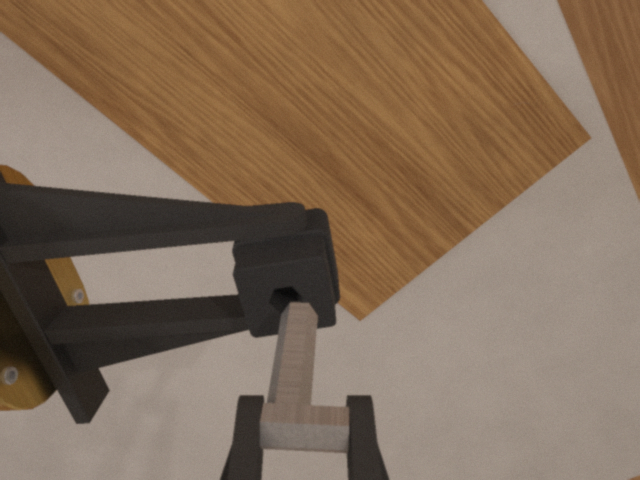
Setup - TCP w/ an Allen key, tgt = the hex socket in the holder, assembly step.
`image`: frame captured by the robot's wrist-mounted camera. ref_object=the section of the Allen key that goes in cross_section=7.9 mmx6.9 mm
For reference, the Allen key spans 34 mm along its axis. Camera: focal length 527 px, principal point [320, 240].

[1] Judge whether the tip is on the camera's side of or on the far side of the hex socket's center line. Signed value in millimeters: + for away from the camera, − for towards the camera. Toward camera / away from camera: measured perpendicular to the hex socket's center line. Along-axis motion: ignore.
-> -4.9

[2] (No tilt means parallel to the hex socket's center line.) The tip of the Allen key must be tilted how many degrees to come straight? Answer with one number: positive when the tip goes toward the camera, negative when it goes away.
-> -2.5°

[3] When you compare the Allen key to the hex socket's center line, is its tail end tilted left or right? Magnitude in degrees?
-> left, 3.6 degrees

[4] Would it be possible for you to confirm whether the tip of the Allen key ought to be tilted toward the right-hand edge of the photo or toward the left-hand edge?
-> It ought to be tilted toward the left-hand edge.

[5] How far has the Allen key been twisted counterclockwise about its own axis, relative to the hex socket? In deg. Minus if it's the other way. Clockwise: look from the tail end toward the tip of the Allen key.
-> -10.8

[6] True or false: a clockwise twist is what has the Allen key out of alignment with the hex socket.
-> True
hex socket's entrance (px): [286, 299]
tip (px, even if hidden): [299, 313]
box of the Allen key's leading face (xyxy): [285, 302, 314, 324]
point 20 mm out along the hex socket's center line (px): [282, 355]
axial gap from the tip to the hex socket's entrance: 11.9 mm
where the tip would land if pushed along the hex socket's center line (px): [300, 283]
